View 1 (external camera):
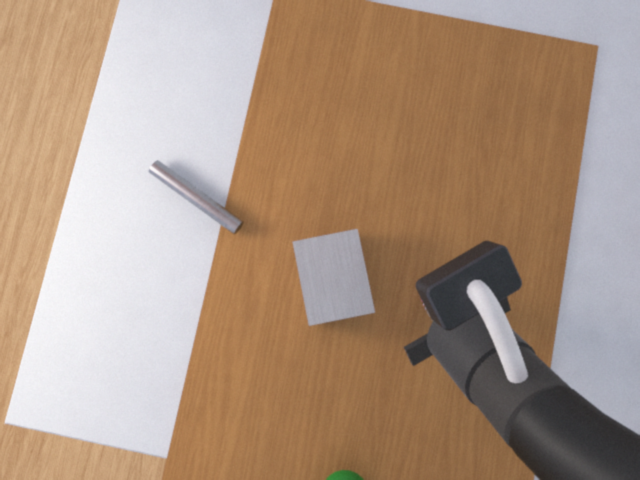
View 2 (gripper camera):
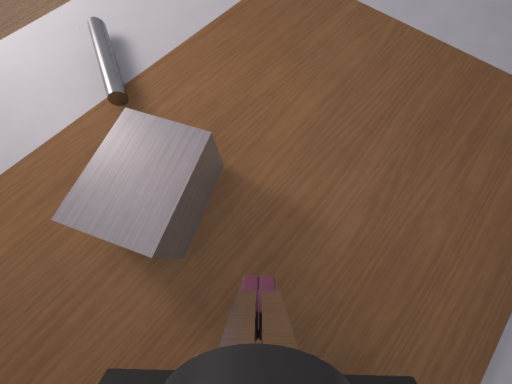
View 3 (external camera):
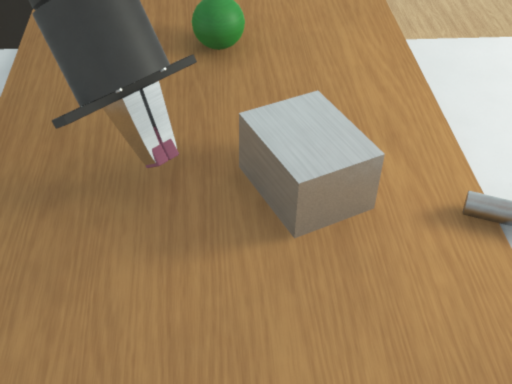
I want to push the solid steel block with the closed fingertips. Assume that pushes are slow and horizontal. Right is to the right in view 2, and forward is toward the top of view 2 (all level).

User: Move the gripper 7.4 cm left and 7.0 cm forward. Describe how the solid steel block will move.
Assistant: It slides along with almost no turn.
